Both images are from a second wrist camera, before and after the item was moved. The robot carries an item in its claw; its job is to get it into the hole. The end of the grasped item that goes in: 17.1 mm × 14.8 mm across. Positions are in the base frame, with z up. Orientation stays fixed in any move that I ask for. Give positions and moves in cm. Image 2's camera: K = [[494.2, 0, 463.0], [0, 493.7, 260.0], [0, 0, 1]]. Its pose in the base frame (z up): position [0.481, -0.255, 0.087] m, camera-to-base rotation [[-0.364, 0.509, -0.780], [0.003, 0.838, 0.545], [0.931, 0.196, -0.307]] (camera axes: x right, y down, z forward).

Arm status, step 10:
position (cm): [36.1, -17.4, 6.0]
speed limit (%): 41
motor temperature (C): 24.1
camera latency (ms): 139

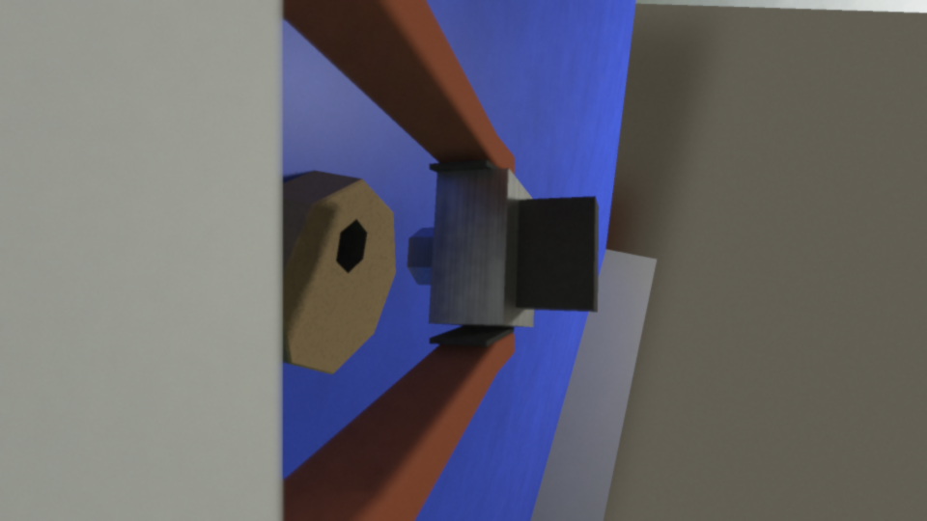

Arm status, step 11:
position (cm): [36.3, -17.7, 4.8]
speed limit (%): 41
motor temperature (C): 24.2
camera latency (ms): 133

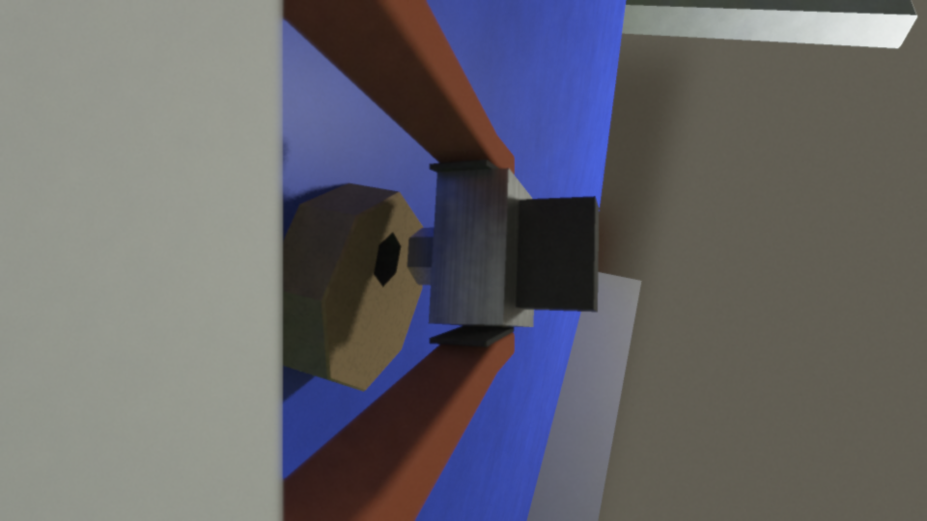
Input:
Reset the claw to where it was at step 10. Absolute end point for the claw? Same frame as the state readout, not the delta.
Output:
[36.1, -17.4, 6.0]
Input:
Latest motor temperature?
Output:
24.2 C
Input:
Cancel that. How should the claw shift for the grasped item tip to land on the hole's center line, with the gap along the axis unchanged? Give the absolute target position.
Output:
[36.3, -17.3, 4.8]
